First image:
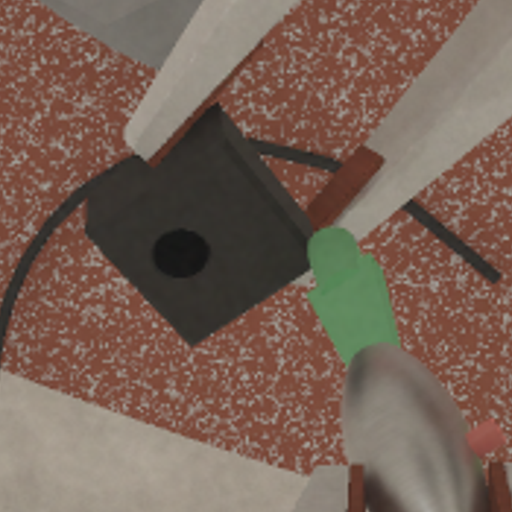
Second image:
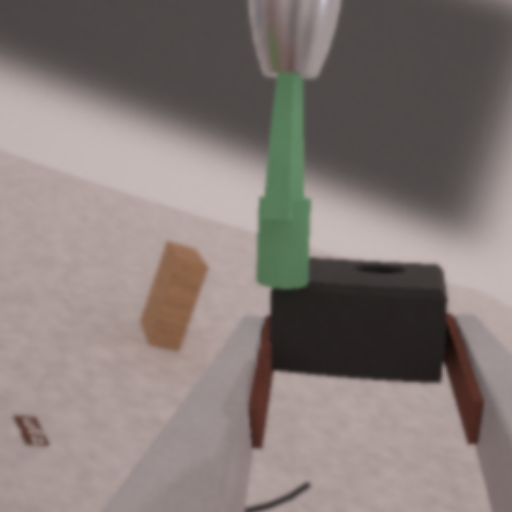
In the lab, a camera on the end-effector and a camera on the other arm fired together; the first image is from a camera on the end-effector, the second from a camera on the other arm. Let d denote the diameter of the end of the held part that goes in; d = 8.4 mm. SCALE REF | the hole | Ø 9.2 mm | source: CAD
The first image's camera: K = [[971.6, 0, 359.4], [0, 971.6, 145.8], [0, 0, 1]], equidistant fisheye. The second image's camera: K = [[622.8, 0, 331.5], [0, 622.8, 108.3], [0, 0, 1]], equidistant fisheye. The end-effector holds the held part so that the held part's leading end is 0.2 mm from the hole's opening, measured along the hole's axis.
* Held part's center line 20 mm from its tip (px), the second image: [286, 159]
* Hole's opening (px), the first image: [181, 255]
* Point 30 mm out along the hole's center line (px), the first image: [194, 367]
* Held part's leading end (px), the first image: [331, 247]
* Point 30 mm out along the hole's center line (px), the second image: [386, 110]
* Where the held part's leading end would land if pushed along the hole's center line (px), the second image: [281, 284]
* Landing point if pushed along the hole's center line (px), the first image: [330, 246]
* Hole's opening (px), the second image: [380, 268]
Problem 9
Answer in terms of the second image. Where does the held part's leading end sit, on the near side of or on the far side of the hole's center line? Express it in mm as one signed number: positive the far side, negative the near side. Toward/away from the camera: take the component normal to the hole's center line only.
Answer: -18.2
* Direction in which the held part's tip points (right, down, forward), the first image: [-0.22, -0.41, 0.89]
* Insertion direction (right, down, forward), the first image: [-0.22, -0.41, 0.89]
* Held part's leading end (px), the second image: [281, 283]
